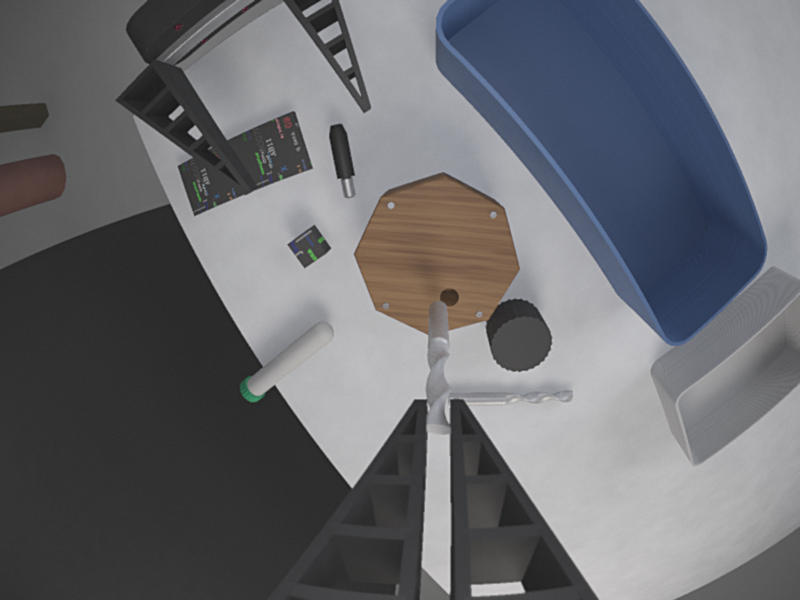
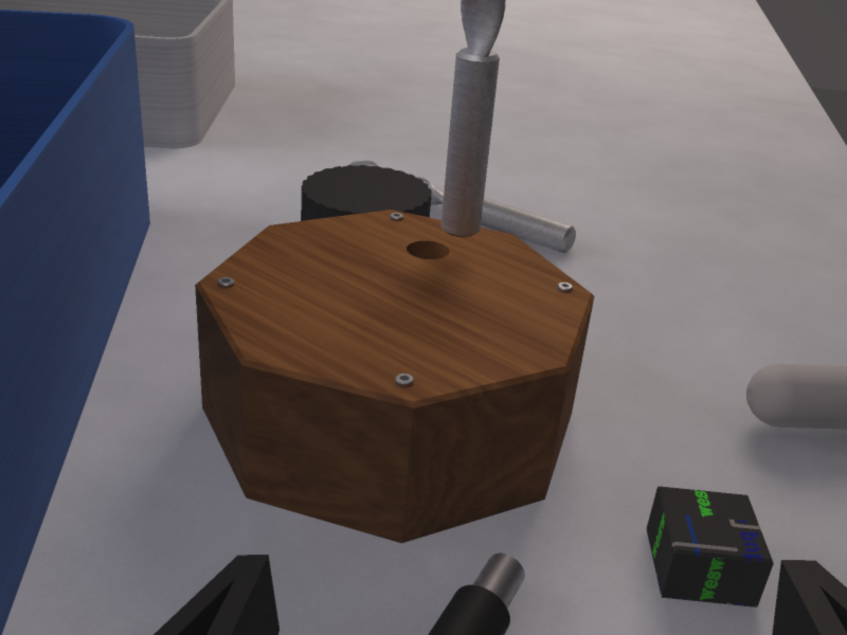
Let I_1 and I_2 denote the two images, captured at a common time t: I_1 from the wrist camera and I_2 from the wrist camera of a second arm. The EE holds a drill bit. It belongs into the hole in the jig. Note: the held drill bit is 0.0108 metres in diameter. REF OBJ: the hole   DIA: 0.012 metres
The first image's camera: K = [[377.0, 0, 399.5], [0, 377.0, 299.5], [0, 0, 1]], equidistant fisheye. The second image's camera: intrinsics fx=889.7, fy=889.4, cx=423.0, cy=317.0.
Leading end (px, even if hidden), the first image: (438, 308)
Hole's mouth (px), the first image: (449, 297)
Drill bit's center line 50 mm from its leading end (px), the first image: (438, 350)
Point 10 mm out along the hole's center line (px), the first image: (450, 303)
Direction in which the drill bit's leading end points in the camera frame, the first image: [0.09, -0.38, 0.92]
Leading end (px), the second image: (460, 230)
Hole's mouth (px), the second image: (427, 249)
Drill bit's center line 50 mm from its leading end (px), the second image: (479, 44)
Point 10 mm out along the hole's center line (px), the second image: (430, 216)
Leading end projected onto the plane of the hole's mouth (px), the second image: (458, 252)
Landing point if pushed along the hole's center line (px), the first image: (438, 304)

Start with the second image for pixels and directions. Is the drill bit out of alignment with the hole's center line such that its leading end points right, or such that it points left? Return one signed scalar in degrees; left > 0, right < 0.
0

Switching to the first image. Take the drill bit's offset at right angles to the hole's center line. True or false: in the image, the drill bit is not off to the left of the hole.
False

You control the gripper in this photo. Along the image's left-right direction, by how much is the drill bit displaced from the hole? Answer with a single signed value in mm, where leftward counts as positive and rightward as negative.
+7 mm
